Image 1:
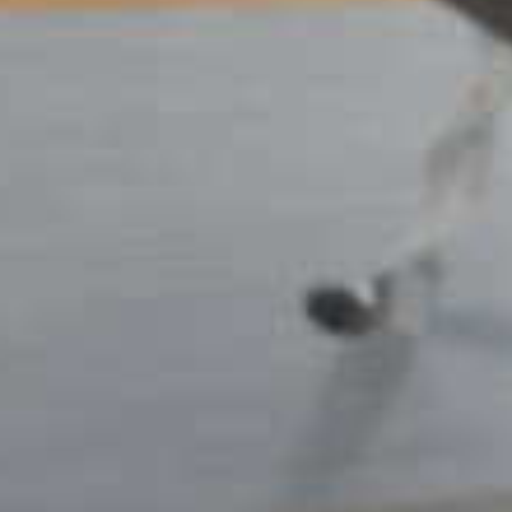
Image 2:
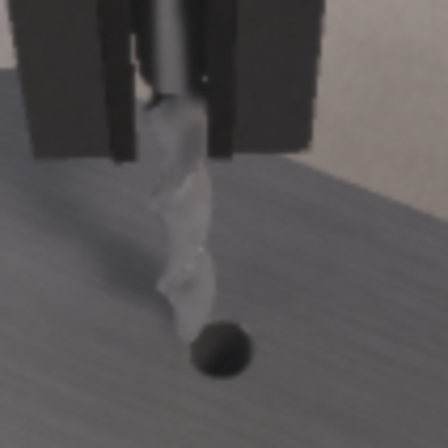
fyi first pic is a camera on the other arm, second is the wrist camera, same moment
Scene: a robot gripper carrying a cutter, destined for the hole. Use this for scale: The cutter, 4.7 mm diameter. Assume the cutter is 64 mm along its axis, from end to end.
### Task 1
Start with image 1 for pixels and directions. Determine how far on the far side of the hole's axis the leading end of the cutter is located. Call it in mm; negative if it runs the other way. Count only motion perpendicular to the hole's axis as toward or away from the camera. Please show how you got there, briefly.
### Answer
Image 1: leading end at (396, 314), hole at (342, 309)
Image 2: leading end at (187, 318), hole at (221, 347)
Let g be the gap along the axis, d the offset away from image 1's camera, and s the offset to the right in image 1
s ≈ 3.6 mm
In image 1 it looks 0.8 mm out along the axis: 0.77 g + 0.64 d - 0.01 s = 0.8
In image 2 it looks -2.6 mm across the axis (right is positive): -0.87 d - 0.49 s = -2.6
Solving: g = 0.3 mm, d = 1.0 mm
So: 1.0
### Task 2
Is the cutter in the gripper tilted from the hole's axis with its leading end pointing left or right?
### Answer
left
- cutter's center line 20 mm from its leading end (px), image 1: (482, 96)
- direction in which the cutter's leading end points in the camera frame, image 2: [-0.02, 0.39, 0.92]
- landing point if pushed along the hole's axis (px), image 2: (187, 319)
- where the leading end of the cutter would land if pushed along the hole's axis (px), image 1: (396, 316)
